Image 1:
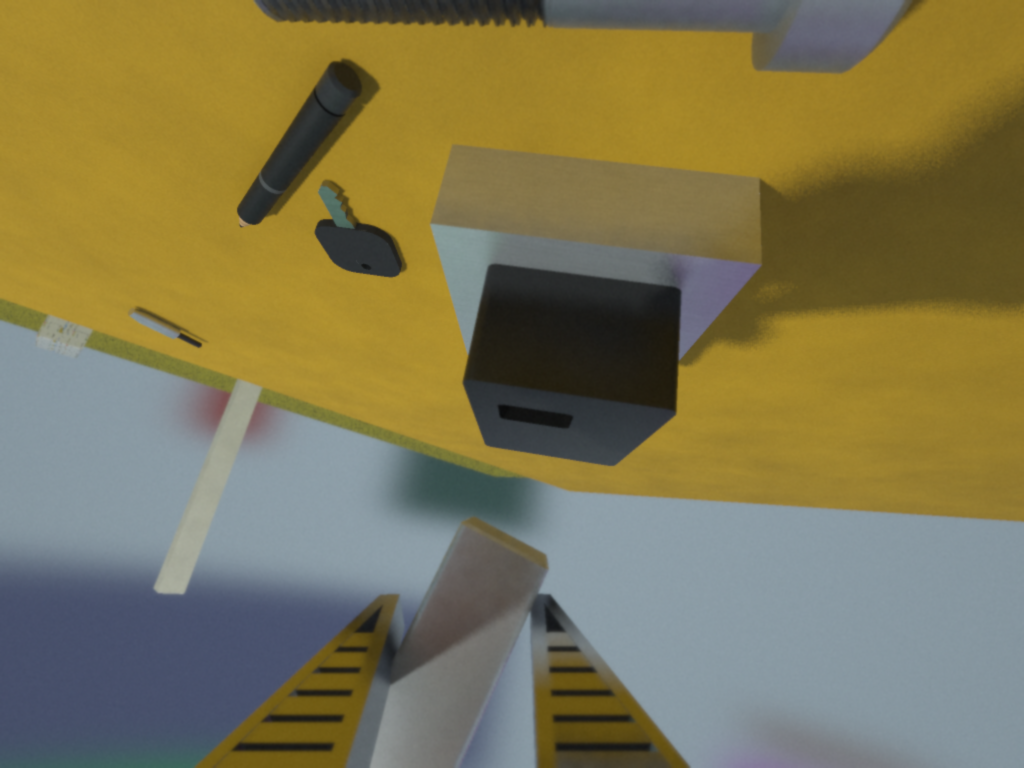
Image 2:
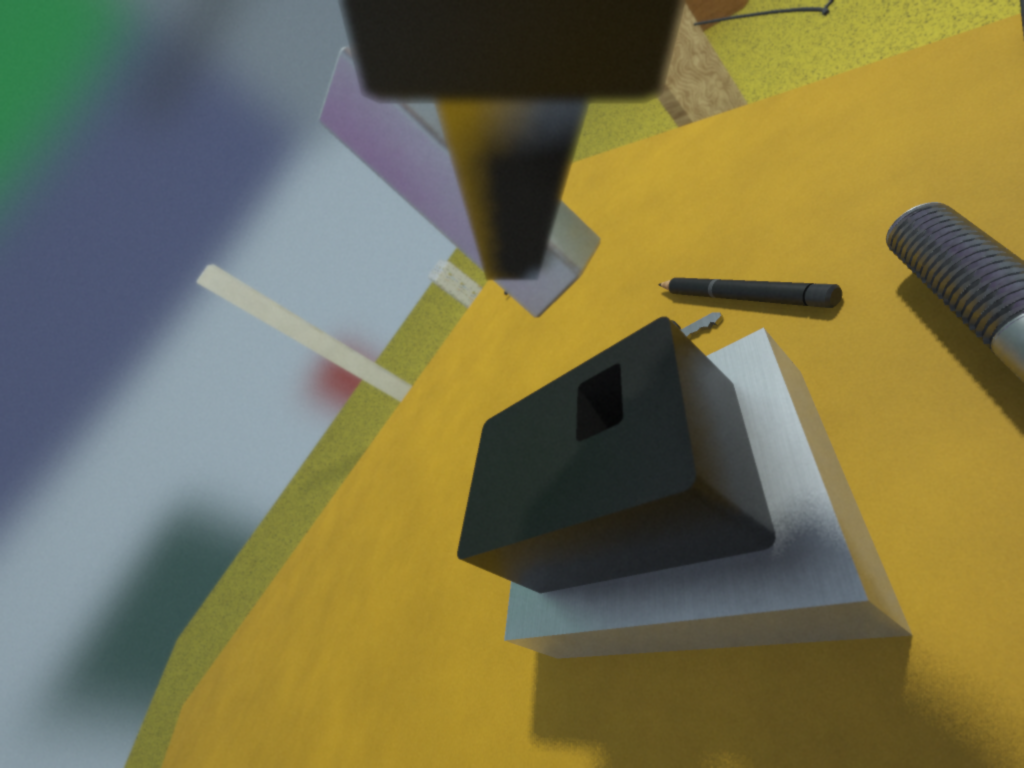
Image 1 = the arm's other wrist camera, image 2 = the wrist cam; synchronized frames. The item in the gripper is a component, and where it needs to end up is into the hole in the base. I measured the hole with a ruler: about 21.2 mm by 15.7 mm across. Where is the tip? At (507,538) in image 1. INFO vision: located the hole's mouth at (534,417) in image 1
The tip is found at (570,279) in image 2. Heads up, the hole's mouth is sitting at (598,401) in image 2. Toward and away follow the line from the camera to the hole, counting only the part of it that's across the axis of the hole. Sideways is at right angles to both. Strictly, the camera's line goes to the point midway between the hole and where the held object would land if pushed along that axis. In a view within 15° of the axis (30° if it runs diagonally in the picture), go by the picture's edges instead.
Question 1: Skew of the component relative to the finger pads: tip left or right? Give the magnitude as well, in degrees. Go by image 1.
27° right
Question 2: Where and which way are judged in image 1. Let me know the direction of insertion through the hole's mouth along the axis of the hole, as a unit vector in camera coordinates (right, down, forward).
[0.16, -0.93, 0.33]
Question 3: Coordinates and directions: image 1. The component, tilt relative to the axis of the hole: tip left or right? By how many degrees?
17° right
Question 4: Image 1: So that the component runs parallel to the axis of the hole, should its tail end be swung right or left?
Right
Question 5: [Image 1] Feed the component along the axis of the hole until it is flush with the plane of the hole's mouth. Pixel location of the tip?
(530,393)
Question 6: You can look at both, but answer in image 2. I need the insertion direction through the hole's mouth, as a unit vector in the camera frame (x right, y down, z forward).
[0.73, 0.51, 0.45]
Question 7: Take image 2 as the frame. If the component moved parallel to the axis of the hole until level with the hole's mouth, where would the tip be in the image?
(662,364)
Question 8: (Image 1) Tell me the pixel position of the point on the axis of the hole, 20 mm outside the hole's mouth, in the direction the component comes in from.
(523,486)
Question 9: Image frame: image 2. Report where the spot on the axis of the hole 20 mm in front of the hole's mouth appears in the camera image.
(547,362)
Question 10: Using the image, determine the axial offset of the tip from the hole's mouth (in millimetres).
34.1
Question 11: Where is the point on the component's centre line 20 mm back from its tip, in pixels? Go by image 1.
(465,627)
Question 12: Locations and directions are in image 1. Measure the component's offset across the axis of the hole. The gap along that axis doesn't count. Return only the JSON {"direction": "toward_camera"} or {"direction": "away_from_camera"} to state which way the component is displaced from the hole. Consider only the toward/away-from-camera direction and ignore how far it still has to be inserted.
{"direction": "toward_camera"}
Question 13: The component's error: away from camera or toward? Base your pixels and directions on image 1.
Toward the camera.
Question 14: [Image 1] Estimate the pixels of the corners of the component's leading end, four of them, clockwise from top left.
(464,521), (474,516), (546,554), (547,565)
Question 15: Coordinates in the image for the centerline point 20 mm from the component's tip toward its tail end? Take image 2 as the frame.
(500,213)
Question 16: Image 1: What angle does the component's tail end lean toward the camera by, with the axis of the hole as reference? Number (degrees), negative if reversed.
-8
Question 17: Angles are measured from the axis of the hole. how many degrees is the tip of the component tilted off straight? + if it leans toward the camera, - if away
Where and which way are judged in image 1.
+8°
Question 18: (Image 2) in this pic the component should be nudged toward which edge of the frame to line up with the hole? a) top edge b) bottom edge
b
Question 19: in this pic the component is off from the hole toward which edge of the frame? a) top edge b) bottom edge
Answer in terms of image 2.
a
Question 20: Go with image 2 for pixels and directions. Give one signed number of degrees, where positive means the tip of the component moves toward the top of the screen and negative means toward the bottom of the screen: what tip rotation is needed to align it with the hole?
2
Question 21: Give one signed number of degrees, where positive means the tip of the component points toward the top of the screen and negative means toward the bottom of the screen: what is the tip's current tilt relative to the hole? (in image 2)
-2
